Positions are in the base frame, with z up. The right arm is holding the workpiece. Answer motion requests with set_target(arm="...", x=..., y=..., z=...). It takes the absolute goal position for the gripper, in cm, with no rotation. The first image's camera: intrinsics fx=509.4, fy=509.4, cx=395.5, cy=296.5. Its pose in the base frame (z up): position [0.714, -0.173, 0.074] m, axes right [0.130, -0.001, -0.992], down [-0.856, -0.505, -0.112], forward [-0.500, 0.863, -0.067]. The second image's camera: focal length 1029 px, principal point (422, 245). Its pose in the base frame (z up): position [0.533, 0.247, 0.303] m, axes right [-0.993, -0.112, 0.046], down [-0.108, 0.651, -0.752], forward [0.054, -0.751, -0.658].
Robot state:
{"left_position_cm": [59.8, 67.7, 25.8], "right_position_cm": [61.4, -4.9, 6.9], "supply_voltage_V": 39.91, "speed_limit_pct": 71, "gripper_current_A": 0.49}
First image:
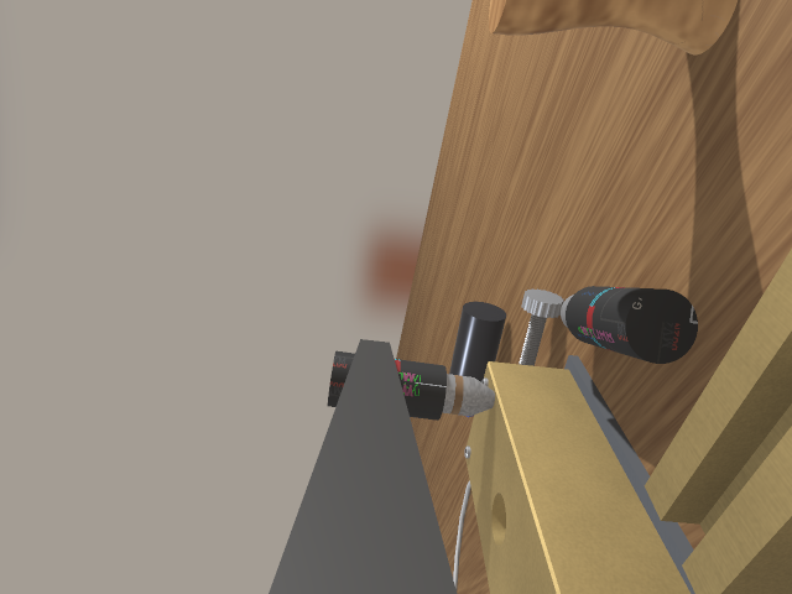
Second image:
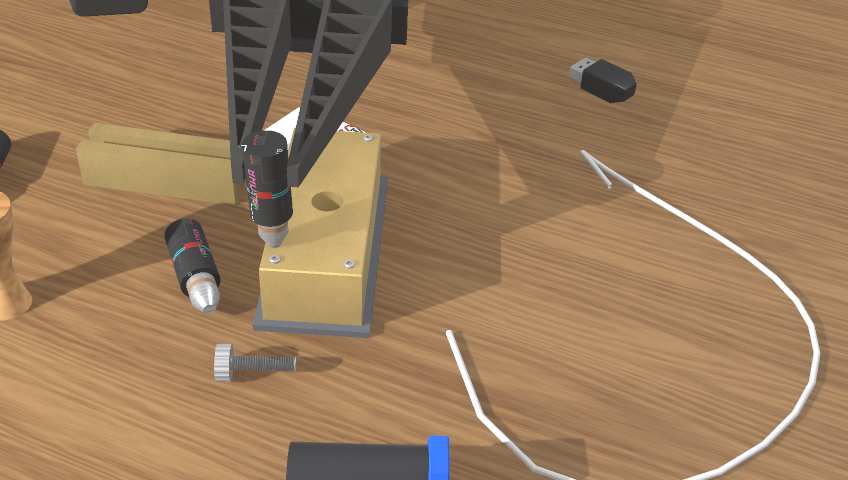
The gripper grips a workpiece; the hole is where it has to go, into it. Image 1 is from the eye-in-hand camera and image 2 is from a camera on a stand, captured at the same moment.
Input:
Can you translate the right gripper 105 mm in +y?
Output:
set_target(arm="right", x=61.4, y=5.6, z=6.9)
